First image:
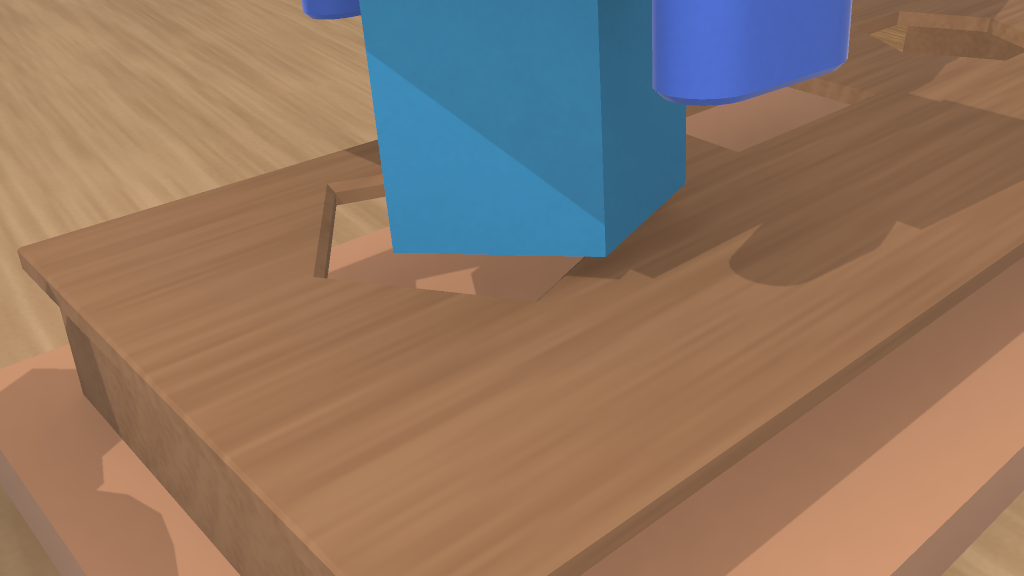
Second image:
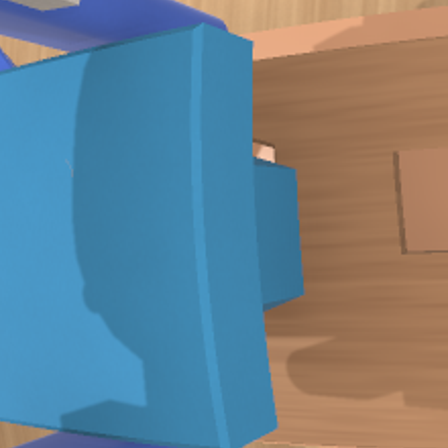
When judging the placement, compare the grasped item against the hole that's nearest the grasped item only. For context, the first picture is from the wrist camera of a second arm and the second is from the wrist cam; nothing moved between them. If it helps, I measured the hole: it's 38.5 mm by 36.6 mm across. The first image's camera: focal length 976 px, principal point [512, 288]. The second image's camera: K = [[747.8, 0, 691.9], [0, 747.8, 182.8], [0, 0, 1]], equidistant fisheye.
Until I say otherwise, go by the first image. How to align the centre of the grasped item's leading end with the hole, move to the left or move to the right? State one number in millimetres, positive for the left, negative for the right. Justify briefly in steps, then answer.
Leading end at [525, 200], hole at [463, 219]
Gap along the axis ≈ 2.1 mm
Pushed straight in, it lands at [525, 215]
Its miss has a component of 61.8 px to the right
Scale that way ≈ 8.09 px/mm
Offset = 61.8 / 8.09 = 7.6 mm
=> 7.6
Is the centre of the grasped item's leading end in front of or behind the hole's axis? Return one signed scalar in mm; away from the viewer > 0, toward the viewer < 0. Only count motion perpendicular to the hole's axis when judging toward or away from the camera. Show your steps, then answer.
The first image: leading end at [525, 200], hole at [463, 219]
The second image: leading end at [232, 235], hole at [211, 213]
Let g be the gap along the axis, d the offset away from the first image's camera, and s the offset to the right in the first image
s ≈ 7.6 mm
In the first image it looks 2.1 mm out along the axis: 0.9 g + 0.44 d - 0.02 s = 2.1
In the second image it looks -3.4 mm out along the axis: 0.6 g - 0.58 d - 0.55 s = -3.4
Solving: g = 2.1 mm, d = 0.8 mm
=> 0.8
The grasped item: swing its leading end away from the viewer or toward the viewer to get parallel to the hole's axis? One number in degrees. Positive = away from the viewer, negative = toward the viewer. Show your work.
If it were straight, the grasped item would be seen about 65° from end-on
It's seen about 69° from end-on
Its rear end leans 69 - 65 = 4° away from the viewer, so its leading end points toward the viewer
=> 4
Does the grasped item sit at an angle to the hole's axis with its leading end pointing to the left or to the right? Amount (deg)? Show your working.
Leading end at [525, 200]
20 mm back along its center line: [514, 36]
If it were straight, that would be at [526, 39]
The difference has a component of 12.0 px to the left
At about 8.82 px/mm, that's 12.0 / 8.82 = 1.4 mm
Its rear end leans asin(1.4 / 20) = 4° that way, so its leading end points to the right
=> right, 4°
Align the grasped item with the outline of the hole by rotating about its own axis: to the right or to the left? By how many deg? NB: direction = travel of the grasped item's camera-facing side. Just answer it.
left, 1°
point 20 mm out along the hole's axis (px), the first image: [458, 60]
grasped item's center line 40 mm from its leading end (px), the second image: [93, 244]
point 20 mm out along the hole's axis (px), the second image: [150, 226]
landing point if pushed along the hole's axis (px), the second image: [237, 234]
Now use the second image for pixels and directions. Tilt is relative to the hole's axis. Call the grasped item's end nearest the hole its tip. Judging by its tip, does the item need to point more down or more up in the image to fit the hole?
up
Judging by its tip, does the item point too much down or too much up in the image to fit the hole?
down
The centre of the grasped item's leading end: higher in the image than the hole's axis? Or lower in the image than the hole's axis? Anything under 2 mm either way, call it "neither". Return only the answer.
lower
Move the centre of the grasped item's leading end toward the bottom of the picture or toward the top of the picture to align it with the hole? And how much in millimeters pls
up, 5.1 mm
